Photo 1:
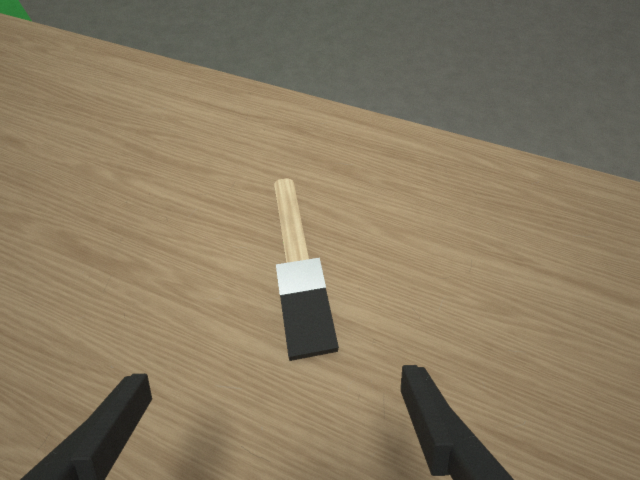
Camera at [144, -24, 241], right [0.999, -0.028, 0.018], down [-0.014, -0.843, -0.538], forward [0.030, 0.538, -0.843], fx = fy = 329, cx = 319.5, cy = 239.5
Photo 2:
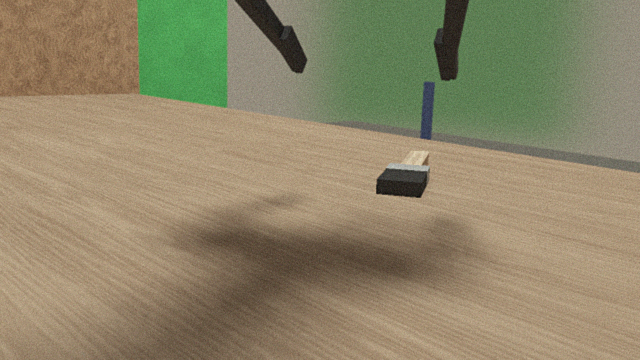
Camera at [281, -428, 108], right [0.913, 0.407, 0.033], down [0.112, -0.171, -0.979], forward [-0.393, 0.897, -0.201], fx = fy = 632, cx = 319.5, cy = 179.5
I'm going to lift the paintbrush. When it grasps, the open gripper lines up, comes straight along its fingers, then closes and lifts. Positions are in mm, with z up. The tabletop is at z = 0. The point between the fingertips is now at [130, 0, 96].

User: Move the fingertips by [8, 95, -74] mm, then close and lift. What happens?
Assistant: The fingers miss it, and close on air.
